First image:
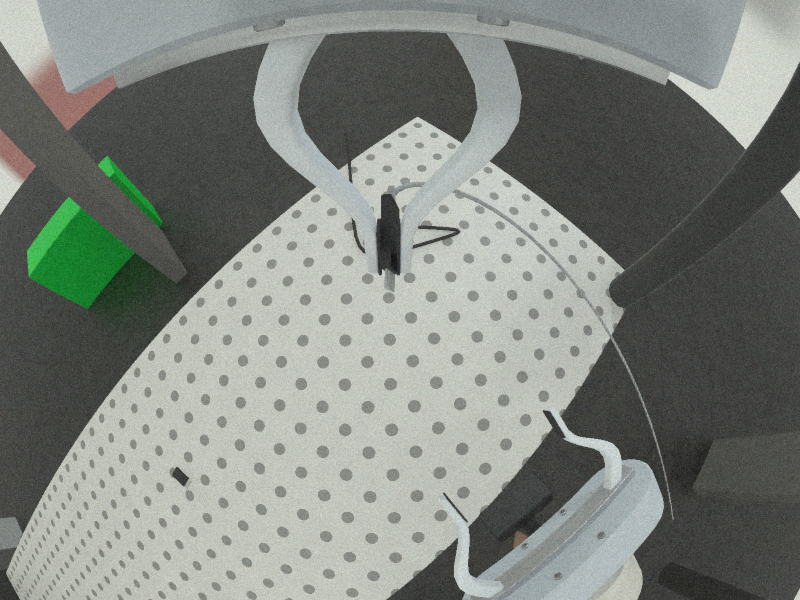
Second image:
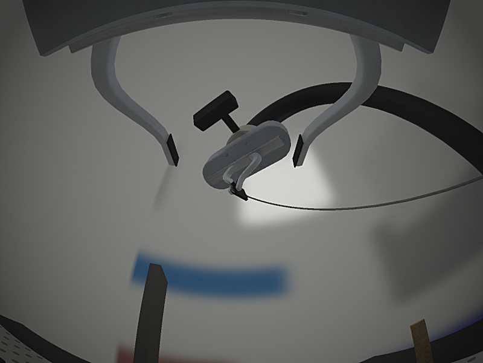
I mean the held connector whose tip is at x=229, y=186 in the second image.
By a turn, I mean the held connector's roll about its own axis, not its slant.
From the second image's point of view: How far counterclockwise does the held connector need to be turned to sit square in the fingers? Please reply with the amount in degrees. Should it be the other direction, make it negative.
-9.5

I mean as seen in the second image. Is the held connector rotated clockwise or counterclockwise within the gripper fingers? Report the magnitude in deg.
counterclockwise, 9.5°
